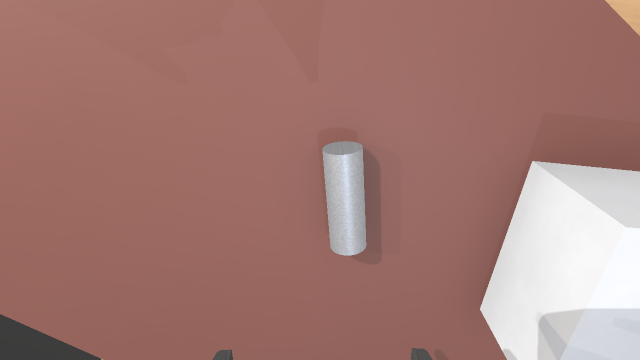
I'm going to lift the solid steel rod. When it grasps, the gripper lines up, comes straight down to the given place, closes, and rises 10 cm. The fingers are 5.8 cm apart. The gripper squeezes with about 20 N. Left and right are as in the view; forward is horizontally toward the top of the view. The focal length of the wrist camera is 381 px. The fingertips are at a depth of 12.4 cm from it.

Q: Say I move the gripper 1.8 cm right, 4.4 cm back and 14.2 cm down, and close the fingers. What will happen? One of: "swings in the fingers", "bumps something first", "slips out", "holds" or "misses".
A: holds

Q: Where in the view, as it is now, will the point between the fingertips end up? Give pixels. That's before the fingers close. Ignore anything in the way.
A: (345, 234)

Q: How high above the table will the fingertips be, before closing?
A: 0.8 cm

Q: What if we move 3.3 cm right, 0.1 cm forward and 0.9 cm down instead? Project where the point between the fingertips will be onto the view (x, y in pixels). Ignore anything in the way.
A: (416, 329)

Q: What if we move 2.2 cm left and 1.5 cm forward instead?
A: (251, 319)
